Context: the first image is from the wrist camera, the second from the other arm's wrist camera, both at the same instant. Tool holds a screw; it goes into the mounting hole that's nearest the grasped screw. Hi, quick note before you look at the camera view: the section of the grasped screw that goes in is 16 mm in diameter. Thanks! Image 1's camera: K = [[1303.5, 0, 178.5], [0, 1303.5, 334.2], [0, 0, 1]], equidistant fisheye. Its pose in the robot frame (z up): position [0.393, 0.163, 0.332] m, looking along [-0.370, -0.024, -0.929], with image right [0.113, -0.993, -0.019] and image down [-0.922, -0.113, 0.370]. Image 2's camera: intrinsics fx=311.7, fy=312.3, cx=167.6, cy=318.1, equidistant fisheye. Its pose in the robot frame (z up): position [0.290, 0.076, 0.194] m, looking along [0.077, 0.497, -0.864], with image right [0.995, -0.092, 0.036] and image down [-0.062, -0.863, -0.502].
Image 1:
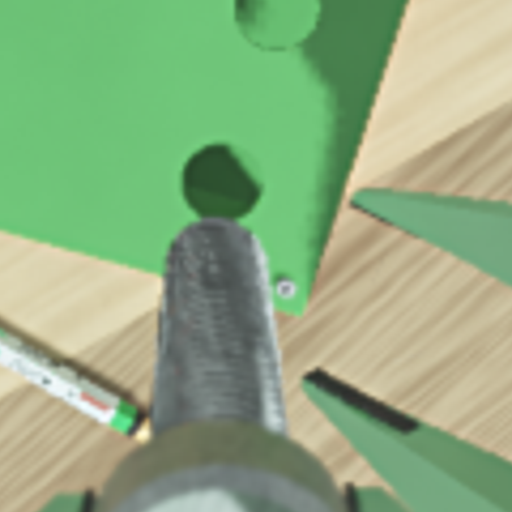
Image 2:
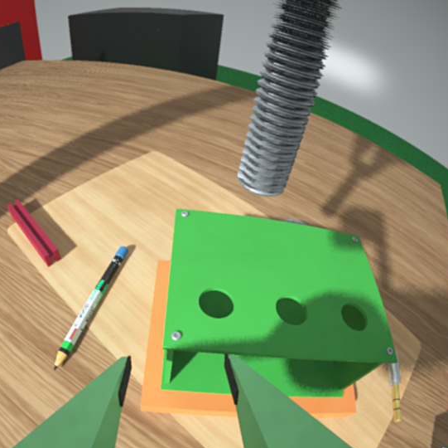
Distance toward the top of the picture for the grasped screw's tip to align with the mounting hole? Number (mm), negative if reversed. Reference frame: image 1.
-4.7

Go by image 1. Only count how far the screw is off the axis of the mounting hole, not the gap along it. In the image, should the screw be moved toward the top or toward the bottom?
Bottom

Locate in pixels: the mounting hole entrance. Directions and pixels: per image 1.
(222, 183)

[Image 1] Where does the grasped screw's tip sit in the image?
(215, 263)

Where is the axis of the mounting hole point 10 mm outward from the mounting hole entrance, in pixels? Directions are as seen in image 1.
(222, 196)

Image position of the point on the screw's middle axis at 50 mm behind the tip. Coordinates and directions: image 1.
(217, 393)

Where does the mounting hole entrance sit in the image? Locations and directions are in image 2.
(216, 302)

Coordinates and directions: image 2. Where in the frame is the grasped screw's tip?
(260, 182)

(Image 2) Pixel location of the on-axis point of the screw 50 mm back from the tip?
(302, 28)

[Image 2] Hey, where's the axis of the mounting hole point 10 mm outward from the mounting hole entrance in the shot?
(220, 290)

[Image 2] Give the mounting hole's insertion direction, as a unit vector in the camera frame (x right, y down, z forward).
[-0.04, 0.50, 0.86]

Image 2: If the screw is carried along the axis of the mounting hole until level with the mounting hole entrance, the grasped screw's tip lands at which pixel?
(224, 297)

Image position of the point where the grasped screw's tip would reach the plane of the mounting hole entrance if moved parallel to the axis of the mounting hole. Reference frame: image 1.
(212, 161)

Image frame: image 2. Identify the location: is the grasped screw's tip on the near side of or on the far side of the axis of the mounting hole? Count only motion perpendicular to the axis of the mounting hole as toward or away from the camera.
far side
